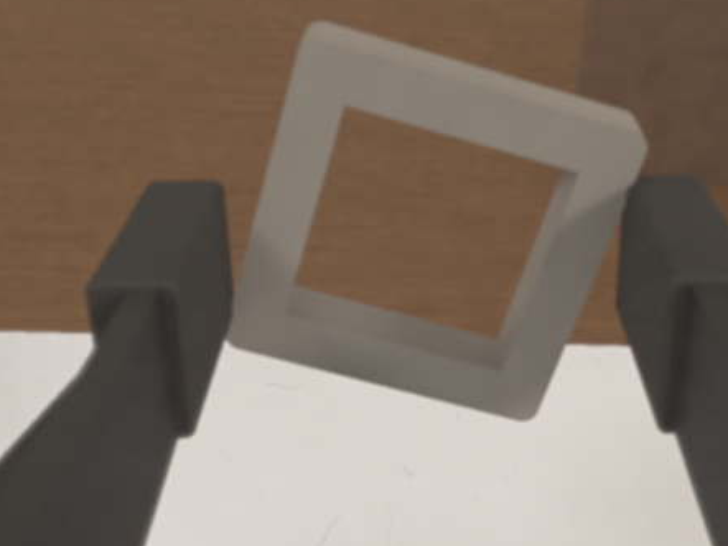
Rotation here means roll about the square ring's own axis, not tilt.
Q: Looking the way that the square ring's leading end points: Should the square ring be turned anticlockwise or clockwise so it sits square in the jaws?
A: anticlockwise
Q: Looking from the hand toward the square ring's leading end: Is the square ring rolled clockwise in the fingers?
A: yes
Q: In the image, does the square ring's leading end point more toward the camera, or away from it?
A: away
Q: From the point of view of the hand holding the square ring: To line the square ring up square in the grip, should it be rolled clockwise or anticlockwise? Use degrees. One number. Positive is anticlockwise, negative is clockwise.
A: 17
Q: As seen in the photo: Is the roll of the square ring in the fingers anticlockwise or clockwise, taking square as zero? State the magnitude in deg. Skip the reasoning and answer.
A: clockwise, 17 degrees
